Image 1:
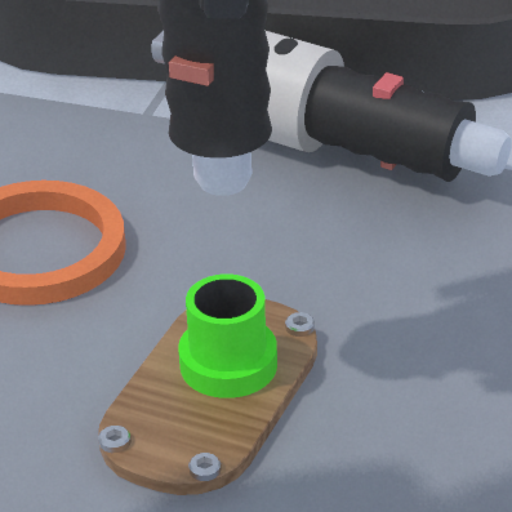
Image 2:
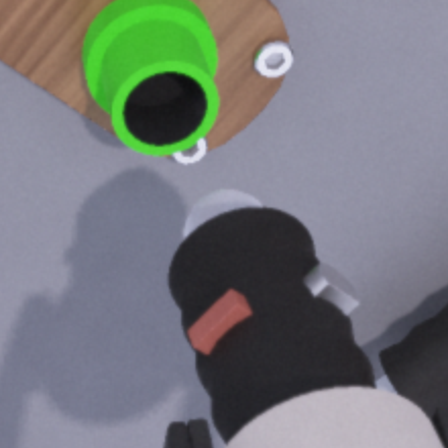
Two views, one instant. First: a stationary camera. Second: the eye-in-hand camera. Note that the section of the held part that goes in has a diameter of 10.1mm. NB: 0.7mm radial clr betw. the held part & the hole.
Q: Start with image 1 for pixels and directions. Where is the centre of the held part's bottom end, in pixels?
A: (223, 182)

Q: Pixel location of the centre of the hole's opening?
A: (225, 298)

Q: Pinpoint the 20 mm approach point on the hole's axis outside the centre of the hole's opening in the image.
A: (220, 208)

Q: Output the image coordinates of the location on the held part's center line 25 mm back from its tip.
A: (215, 51)

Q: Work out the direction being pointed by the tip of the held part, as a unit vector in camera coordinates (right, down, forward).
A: [-0.01, 0.73, 0.68]

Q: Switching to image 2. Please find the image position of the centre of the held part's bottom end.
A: (221, 216)

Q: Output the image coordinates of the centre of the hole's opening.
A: (165, 109)

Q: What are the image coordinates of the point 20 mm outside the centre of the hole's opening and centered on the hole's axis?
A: (191, 194)

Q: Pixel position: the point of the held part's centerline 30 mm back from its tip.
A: (285, 379)

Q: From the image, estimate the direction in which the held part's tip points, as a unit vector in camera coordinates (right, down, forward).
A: [-0.11, -0.68, 0.72]

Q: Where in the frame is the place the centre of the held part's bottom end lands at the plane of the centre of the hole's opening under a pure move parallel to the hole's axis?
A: (188, 117)

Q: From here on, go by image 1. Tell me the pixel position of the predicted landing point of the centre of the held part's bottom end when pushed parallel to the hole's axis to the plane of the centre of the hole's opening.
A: (228, 286)

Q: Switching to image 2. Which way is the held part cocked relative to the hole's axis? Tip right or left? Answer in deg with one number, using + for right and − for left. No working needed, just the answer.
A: -2

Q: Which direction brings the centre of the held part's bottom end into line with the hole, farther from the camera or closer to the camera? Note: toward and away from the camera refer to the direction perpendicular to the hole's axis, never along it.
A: closer

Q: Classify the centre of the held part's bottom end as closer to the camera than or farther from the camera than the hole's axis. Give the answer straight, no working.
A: farther
